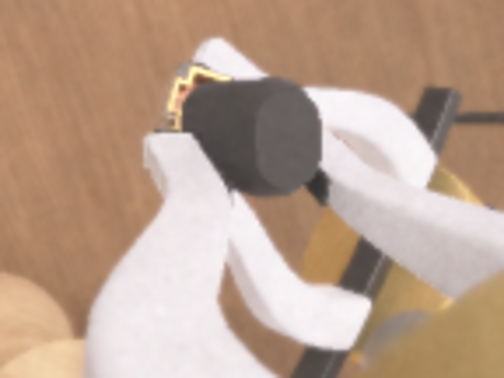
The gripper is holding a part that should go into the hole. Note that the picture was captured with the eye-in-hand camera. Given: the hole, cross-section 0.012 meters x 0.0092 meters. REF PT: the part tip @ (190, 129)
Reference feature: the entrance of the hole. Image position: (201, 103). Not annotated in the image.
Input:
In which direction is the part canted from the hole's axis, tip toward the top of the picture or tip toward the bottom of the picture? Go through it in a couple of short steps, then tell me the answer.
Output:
Tip at (190, 129)
30 mm back along its center line: (248, 135)
If it were straight, that would be at (213, 116)
The difference has a component of 19.8 px toward the bottom of the picture
At about 6.75 px/mm, that's 19.8 / 6.75 = 2.9 mm
Its rear end leans asin(2.9 / 30) = 6° that way, so its tip points toward the top of the picture
=> up
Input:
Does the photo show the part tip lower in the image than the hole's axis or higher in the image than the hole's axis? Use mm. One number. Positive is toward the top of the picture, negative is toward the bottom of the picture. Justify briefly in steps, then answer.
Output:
Tip at (190, 129), hole at (201, 103)
Gap along the axis ≈ 21.6 mm
Pushed straight in, it lands at (179, 136)
Its miss has a component of 32.4 px toward the bottom of the picture
Scale that way ≈ 4.82 px/mm
Offset = 32.4 / 4.82 = 6.7 mm
=> -6.7
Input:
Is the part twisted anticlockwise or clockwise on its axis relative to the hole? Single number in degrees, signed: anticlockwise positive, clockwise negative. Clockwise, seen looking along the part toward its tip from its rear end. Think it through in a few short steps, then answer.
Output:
Across its tip, its midline runs from (190, 97) to (191, 161)
Matched to the hole, that would run from (200, 99) to (180, 159)
So it's rolled about 20° anticlockwise
=> 20
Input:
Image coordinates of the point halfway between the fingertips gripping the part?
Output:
(235, 140)
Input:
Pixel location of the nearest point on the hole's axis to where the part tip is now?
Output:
(216, 92)
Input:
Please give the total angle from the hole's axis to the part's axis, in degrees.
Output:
12°
